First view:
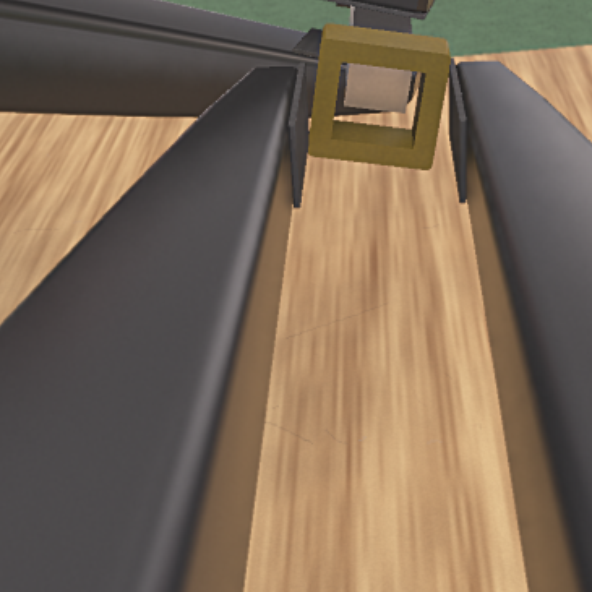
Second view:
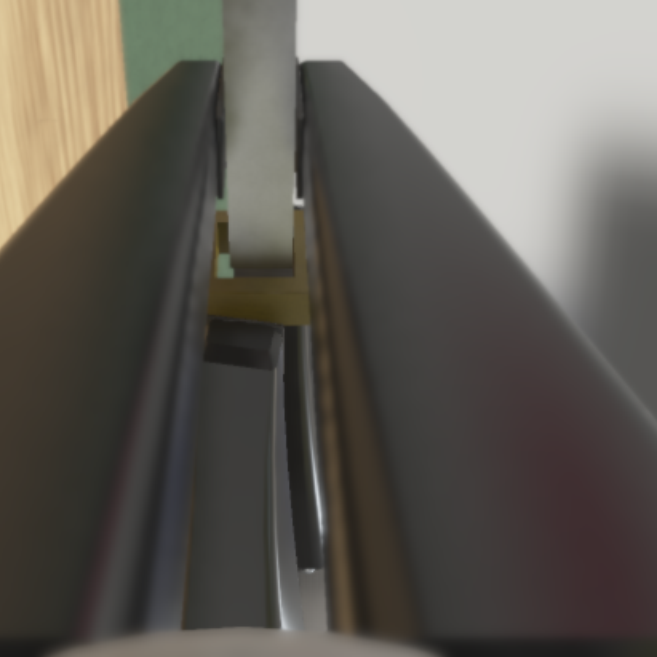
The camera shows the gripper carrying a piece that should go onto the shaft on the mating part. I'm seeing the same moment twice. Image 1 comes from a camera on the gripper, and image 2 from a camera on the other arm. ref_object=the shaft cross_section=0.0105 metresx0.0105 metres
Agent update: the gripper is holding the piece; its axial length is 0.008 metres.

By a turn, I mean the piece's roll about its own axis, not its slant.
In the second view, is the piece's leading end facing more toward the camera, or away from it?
toward
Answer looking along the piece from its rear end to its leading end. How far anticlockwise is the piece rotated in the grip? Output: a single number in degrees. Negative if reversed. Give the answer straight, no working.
-10
